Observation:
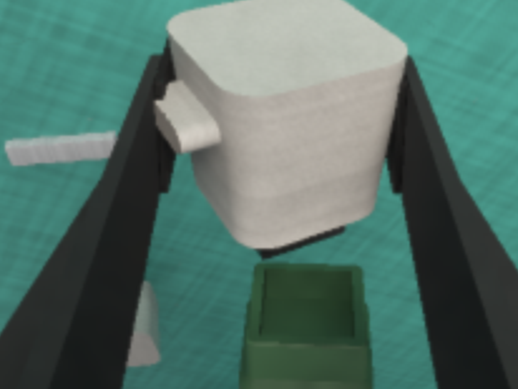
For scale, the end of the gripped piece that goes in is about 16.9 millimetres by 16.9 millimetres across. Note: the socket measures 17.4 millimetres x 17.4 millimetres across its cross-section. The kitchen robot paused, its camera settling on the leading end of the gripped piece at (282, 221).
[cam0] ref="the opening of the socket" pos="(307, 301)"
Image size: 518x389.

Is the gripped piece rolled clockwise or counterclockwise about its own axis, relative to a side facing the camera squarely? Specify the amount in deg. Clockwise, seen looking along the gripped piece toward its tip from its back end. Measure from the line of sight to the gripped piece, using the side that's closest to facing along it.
Counterclockwise, 28 degrees
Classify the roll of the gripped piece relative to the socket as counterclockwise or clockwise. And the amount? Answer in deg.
Counterclockwise, 30 degrees
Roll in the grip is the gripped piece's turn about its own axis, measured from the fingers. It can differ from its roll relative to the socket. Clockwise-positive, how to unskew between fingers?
+27°
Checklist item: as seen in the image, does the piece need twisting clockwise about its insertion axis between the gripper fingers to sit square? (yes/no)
Yes
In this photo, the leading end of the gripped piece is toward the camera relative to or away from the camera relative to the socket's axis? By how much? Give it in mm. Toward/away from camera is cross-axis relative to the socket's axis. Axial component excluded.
Away, 2.6 mm
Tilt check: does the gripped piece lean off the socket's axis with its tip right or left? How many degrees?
0 degrees
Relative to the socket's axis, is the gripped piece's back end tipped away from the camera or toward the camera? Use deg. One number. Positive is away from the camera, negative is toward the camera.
0
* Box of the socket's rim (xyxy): [258, 268, 355, 337]
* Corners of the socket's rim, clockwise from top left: (264, 268), (352, 271), (355, 337), (258, 334)
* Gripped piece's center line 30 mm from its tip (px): (283, 78)
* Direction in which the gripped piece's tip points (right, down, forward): [0.00, 0.93, 0.36]
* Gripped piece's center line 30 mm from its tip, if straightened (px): (283, 78)
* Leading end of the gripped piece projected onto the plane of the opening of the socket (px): (282, 291)
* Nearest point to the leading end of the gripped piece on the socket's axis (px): (308, 231)
